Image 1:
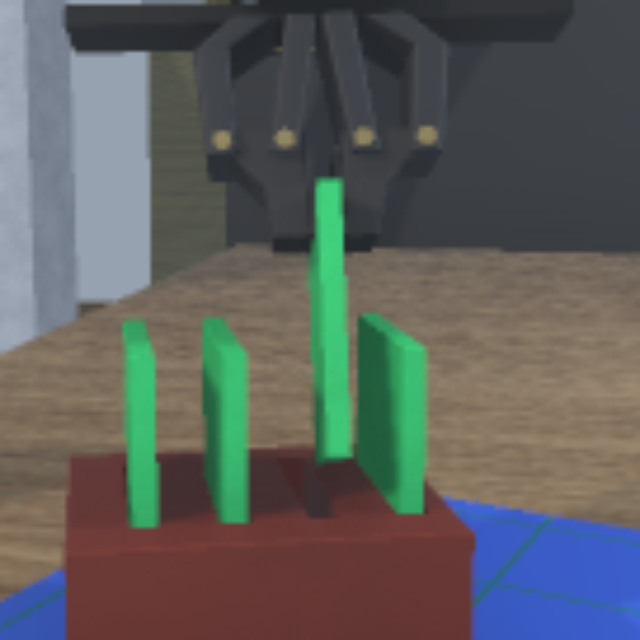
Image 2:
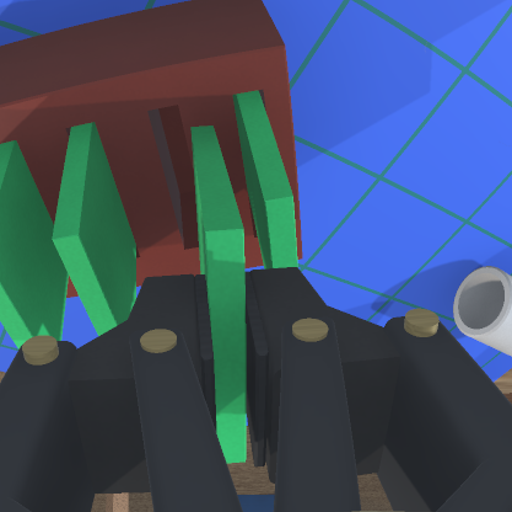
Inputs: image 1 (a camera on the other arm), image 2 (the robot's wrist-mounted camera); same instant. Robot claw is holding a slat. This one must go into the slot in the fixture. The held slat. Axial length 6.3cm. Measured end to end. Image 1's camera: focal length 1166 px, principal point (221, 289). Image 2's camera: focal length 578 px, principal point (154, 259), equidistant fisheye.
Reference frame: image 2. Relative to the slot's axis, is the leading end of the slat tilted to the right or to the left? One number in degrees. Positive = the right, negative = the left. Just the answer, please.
0

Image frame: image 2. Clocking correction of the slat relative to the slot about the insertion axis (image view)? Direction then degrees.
CCW 7 deg

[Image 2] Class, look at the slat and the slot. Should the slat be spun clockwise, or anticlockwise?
anticlockwise

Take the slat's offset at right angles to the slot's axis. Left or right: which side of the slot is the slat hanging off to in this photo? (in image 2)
right

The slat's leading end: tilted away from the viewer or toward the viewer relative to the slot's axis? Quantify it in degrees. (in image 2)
away, 19 deg

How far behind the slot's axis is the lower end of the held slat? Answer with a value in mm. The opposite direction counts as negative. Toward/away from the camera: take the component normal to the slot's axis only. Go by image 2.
4.0

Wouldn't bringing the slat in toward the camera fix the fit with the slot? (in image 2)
Yes

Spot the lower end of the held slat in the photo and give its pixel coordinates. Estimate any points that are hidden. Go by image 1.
(332, 460)

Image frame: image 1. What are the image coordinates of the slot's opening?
(306, 485)

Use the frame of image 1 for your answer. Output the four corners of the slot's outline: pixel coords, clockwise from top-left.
(276, 458), (303, 456), (341, 517), (309, 519)

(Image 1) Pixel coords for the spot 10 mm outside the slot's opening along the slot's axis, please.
(306, 445)

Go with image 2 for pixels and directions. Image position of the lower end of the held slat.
(207, 212)

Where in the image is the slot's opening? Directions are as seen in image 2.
(181, 184)

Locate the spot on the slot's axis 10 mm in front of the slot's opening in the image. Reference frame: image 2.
(183, 209)

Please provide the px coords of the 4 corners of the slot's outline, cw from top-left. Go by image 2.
(147, 110), (178, 104), (209, 245), (184, 249)

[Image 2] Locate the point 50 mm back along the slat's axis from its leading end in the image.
(222, 318)

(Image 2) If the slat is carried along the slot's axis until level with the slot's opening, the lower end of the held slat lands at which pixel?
(204, 193)

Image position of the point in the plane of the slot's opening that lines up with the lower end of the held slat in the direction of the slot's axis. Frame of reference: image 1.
(331, 490)

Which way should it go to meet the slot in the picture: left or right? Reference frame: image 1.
Left
